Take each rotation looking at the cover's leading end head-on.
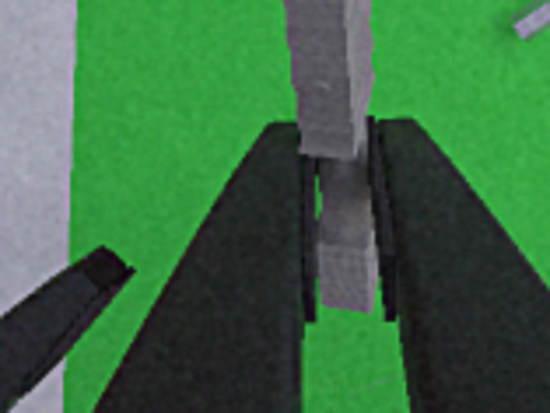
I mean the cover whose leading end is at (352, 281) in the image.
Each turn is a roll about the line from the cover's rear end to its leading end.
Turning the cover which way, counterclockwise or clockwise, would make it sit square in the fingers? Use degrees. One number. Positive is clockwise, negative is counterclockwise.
12
